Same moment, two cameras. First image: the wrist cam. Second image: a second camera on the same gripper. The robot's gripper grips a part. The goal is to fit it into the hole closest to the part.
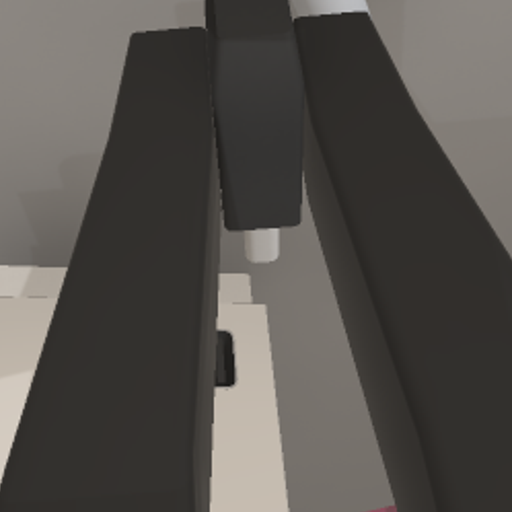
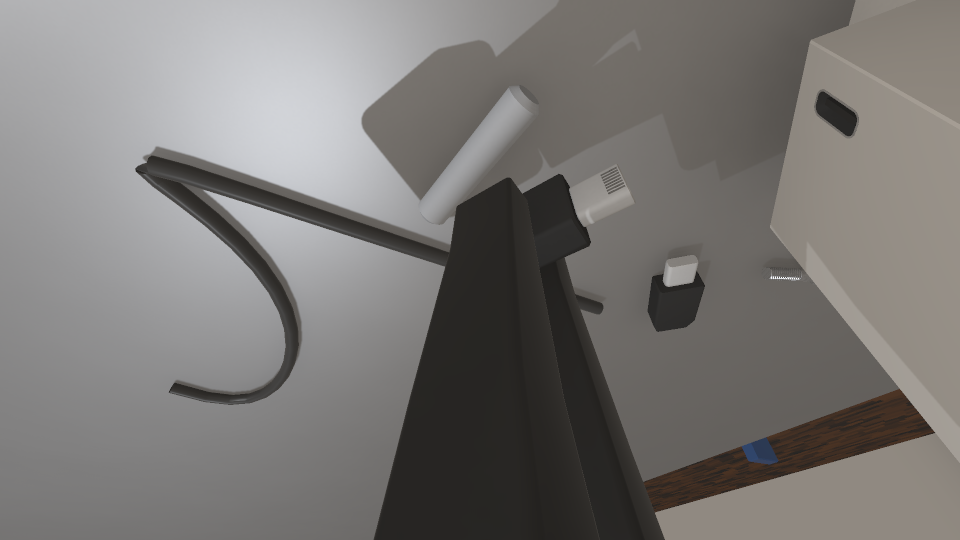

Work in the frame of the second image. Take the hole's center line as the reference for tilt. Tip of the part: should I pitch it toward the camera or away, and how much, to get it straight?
Away, 8.2°
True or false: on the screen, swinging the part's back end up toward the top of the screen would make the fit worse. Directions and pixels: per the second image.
False
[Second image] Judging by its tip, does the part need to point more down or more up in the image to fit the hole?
down
